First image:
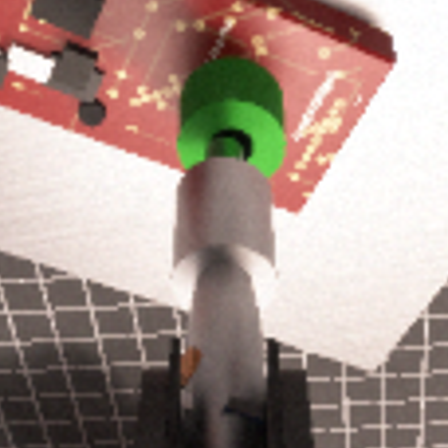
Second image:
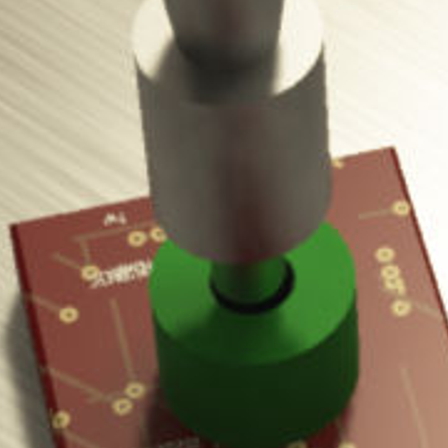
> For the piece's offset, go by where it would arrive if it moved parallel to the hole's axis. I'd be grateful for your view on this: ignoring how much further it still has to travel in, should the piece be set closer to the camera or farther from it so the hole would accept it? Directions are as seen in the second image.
farther
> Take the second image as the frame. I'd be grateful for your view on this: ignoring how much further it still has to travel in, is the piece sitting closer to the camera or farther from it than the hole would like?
closer
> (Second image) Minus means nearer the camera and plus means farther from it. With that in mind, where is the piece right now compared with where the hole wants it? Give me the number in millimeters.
-1.8 mm
